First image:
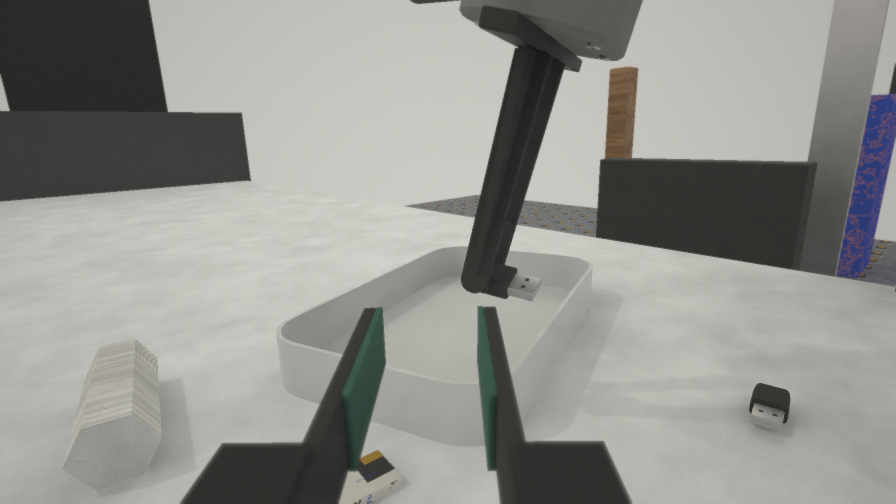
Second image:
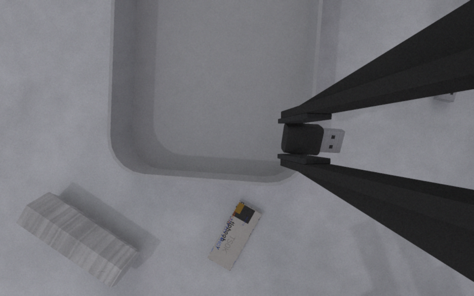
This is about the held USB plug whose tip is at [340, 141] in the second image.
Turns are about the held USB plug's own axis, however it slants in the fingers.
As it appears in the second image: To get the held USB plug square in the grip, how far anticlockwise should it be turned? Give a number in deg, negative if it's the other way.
19
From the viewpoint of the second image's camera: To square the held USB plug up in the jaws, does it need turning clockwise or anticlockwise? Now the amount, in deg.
19° anticlockwise
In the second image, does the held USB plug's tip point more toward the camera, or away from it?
Away
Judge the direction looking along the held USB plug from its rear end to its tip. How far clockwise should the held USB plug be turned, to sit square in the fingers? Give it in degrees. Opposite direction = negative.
-19
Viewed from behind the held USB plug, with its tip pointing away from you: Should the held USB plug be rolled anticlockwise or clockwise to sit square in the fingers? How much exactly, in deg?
19° anticlockwise
